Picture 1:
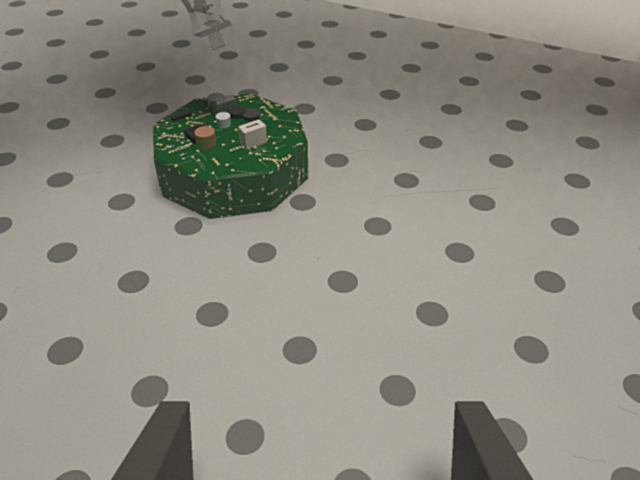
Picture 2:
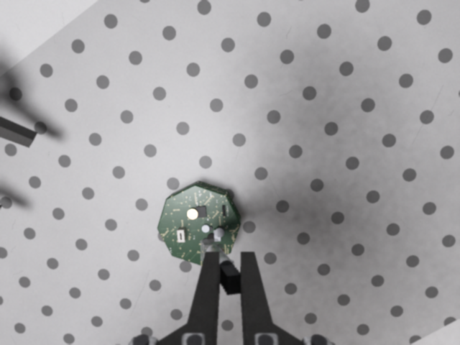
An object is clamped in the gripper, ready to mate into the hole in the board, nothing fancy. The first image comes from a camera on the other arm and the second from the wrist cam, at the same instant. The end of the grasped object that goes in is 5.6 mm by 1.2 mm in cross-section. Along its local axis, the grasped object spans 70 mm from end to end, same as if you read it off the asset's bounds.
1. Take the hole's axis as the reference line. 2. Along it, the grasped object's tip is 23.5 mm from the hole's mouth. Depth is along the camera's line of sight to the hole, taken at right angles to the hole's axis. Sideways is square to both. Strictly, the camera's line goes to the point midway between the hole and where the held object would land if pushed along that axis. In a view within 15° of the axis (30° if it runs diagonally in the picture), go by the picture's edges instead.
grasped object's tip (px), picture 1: x=218, y=47
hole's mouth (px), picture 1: x=252, y=125
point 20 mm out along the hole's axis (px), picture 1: x=248, y=79
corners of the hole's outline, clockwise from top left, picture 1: x=244, y=126, x=257, y=122, x=259, y=124, x=246, y=128
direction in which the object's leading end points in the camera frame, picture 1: [0.27, 0.81, 0.52]
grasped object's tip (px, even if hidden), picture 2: x=207, y=247
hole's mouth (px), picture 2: x=180, y=236
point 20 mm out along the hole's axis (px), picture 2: x=174, y=246
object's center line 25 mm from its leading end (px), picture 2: x=214, y=257
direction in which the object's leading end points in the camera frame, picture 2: [-0.25, 0.02, 0.97]
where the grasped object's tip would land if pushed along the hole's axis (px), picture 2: x=211, y=234
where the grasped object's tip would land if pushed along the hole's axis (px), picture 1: x=224, y=100
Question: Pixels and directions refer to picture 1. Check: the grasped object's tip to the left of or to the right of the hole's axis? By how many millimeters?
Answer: left, 10 mm
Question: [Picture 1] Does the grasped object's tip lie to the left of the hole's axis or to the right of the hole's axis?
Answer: left
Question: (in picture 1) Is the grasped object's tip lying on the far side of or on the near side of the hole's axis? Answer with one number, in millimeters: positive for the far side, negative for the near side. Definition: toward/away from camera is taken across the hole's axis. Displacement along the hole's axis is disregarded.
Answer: +21
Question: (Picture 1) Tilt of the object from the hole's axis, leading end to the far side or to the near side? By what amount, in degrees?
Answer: near side, 12 deg
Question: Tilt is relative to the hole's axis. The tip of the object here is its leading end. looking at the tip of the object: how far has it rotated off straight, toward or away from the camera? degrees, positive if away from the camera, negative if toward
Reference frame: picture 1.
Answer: -12°
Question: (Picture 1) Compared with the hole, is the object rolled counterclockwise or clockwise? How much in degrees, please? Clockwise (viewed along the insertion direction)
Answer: Can't tell exactly from this view: probably between 15 deg clockwise and 16 deg counterclockwise. A closer look or another angle would help.
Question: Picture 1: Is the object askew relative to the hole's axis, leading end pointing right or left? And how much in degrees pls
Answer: right, 14 deg
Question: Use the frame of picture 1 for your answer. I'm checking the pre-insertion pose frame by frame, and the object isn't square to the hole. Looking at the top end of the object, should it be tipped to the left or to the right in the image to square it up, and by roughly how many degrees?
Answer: To the right, about 14°
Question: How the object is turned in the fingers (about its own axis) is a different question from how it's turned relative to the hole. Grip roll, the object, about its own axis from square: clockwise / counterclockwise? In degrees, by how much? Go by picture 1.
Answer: Can't tell exactly from this view: somewhere between 3 deg clockwise and 28 deg counterclockwise. A closer look or another angle would help.
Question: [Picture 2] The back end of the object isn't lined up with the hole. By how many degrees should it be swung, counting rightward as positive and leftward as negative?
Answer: -11°
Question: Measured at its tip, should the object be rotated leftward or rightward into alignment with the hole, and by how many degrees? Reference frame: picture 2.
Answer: Rightward, 11°
